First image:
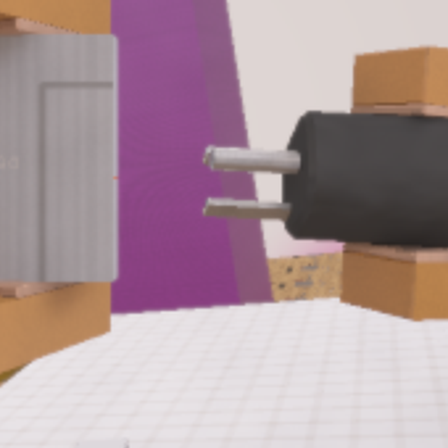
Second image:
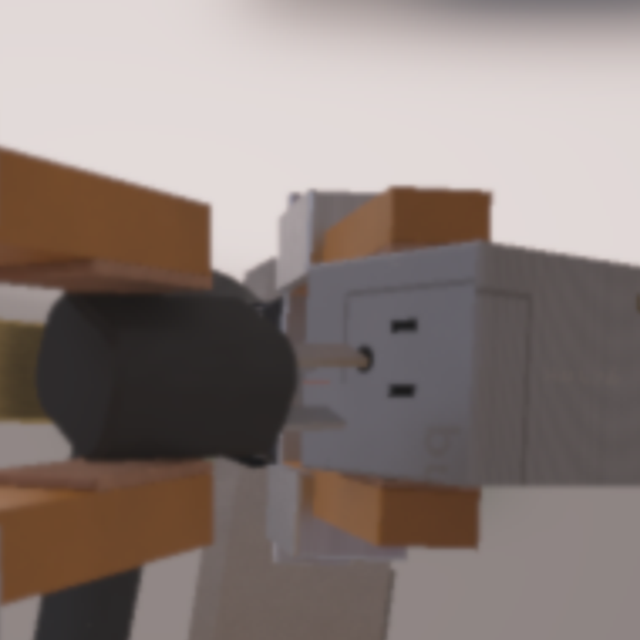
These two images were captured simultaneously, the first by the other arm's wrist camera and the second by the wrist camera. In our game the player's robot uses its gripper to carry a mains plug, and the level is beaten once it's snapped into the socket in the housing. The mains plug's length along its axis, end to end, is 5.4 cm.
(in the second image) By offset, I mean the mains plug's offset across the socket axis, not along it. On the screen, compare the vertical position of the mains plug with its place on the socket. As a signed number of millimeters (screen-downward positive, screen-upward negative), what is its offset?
+3.6 mm
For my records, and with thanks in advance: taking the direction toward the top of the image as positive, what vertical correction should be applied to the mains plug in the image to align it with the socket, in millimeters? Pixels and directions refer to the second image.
+3.6 mm
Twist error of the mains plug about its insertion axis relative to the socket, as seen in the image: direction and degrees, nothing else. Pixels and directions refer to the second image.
clockwise 27°
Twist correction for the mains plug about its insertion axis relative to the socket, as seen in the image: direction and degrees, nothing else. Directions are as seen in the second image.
counterclockwise 27°
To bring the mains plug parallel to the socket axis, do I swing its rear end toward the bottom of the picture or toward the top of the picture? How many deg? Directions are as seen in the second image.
up, 3°
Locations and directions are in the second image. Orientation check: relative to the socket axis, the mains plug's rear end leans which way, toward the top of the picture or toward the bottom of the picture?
down
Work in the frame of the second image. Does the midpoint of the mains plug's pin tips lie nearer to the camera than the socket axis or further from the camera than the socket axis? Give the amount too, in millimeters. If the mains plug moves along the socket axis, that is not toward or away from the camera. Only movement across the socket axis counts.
nearer, 7.1 mm
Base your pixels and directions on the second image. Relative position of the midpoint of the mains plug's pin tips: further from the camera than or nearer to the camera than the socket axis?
nearer
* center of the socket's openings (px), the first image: (117, 152)
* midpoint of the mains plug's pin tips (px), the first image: (207, 170)
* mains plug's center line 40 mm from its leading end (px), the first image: (395, 181)
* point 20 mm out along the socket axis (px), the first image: (212, 152)
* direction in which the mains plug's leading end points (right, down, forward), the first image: [-1.00, -0.06, 0.07]
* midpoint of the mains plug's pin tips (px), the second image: (331, 373)
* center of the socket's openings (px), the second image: (384, 358)
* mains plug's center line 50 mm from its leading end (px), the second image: (92, 375)
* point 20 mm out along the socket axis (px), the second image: (306, 352)
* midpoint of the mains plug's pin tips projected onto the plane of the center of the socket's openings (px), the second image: (408, 378)
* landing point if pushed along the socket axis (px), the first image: (117, 170)
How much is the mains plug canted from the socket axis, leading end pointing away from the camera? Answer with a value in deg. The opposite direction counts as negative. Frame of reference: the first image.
0
